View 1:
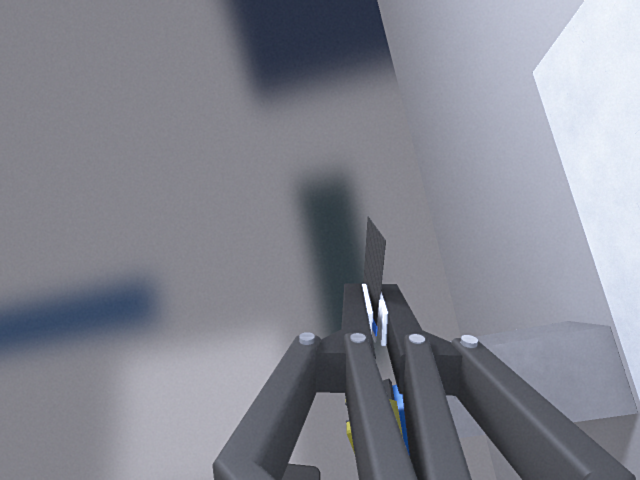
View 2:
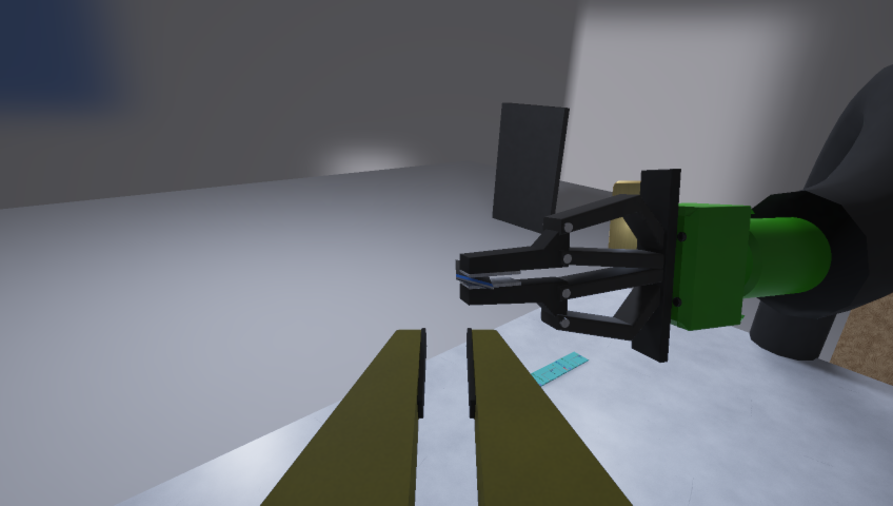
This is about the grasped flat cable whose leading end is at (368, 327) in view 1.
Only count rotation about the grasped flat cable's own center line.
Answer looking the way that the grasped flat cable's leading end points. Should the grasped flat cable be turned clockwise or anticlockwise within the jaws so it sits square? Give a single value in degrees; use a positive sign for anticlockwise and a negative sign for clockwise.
-16
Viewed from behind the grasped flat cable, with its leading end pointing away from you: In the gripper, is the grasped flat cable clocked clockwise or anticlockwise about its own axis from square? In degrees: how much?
anticlockwise, 16 deg
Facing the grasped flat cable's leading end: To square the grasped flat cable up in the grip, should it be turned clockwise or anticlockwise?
anticlockwise
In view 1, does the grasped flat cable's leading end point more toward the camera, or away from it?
away
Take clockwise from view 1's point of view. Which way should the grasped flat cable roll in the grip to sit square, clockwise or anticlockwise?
clockwise
